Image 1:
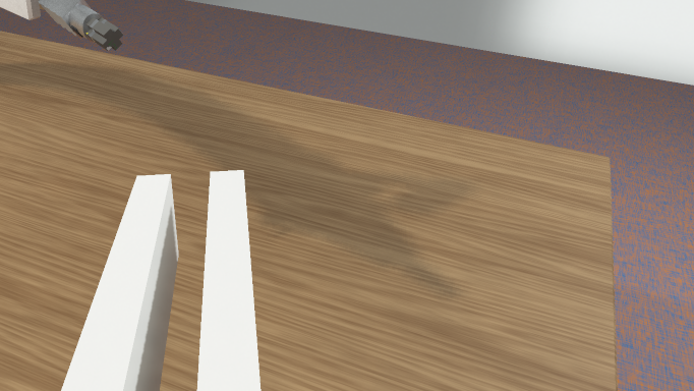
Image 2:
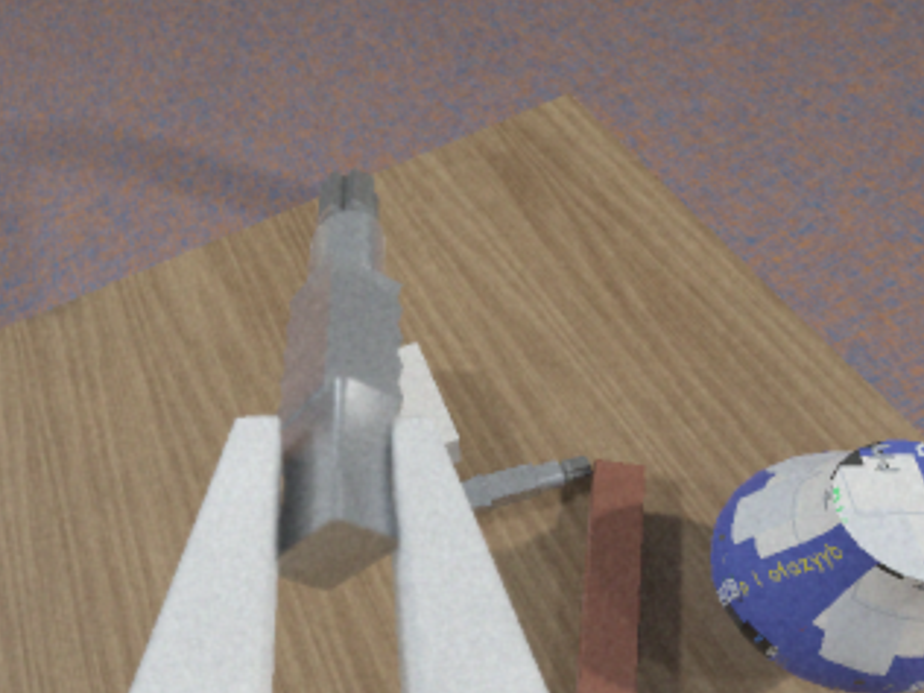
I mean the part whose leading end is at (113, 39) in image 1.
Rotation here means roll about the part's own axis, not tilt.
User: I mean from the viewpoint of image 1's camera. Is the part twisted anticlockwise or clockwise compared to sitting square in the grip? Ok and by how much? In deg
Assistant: 31 degrees anticlockwise
